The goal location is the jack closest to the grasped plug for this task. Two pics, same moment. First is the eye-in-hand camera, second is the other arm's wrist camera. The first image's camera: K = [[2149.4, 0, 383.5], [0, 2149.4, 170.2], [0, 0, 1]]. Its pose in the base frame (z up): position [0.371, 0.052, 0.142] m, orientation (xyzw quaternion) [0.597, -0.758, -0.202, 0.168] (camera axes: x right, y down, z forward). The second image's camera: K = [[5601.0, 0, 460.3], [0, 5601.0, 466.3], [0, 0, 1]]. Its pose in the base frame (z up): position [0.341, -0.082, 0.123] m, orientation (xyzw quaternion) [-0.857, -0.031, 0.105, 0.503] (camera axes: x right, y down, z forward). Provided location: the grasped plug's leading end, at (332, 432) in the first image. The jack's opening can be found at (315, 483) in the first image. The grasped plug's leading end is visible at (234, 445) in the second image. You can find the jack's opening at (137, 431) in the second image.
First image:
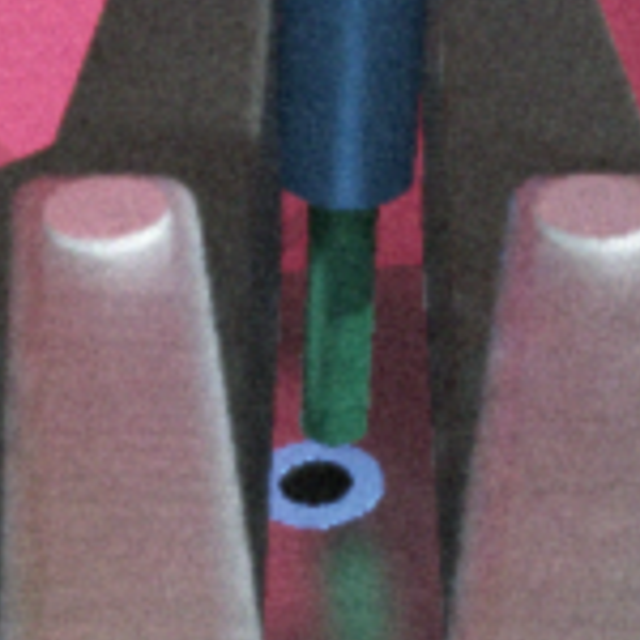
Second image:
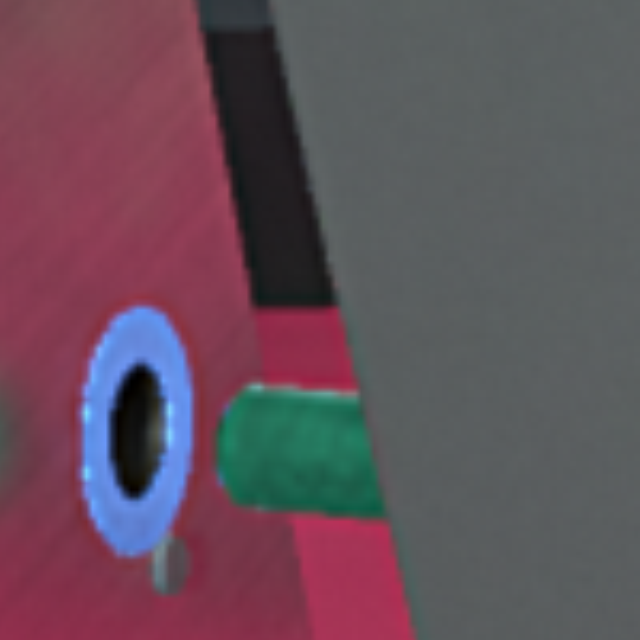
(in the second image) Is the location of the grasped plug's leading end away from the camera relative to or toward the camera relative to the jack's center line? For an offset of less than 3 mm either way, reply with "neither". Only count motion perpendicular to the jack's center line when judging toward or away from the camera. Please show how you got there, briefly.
The second image: tip at (234, 445), jack at (137, 431)
The first image: tip at (332, 432), jack at (315, 483)
Let g be the gap along the axis, d the offset away from the second image's camera, and s the offset downward in the second image
s ≈ 0.3 mm
In the second image it looks 3.1 mm out along the axis: 0.9 g + 0.43 d = 3.1
In the first image it looks 1.2 mm across the axis (right is positive): -0.83 d + 0.55 s = 1.2
Solving: g = 4.0 mm, d = -1.2 mm
Final answer: neither
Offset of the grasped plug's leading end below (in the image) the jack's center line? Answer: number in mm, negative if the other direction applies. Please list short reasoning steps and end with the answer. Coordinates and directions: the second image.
Tip at (234, 445), jack at (137, 431)
Gap along the axis ≈ 4.1 mm
Pushed straight in, it lands at (120, 439)
Its miss has a component of 9.0 px down in the image
Scale that way ≈ 30.7 px/mm
Offset = 9.0 / 30.7 = 0.3 mm
Final answer: 0.3
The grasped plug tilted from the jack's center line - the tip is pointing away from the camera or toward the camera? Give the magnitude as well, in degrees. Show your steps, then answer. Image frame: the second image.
If it were straight, the grasped plug would be seen about 65° from end-on
It's seen about 61° from end-on
Its back end leans 65 - 61 = 4° toward the camera, so its tip points away from the camera
Final answer: away, 4 degrees
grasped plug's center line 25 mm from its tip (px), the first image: (350, 59)
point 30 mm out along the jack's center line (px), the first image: (290, 39)
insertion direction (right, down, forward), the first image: [0.03, 0.86, 0.51]
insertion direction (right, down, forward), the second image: [-0.92, -0.05, 0.38]
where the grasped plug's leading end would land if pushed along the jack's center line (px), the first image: (335, 486)
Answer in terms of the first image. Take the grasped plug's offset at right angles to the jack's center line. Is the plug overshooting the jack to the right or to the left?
right
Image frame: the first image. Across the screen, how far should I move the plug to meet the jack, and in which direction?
1.2 mm to the left
